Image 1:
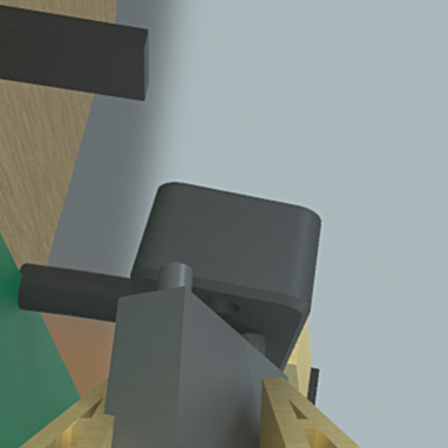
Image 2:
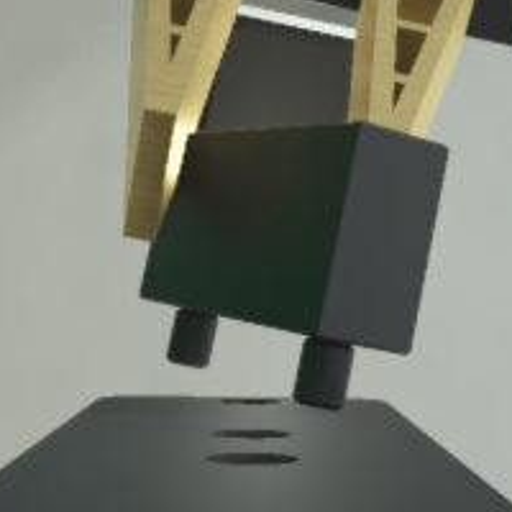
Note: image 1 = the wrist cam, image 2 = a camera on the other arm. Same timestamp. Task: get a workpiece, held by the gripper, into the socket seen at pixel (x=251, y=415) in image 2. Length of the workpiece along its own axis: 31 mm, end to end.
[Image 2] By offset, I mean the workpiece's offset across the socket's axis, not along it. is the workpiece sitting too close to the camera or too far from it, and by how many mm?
too far from the camera, 21.8 mm
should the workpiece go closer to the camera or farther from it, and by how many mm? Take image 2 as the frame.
closer to the camera, 21.8 mm
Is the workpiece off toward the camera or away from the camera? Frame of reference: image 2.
away from the camera
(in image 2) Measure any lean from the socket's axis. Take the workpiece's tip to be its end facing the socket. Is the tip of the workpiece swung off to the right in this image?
No.
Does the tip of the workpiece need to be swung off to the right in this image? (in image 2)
Yes.
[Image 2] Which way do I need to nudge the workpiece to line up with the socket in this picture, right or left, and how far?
Right, 0.7 mm
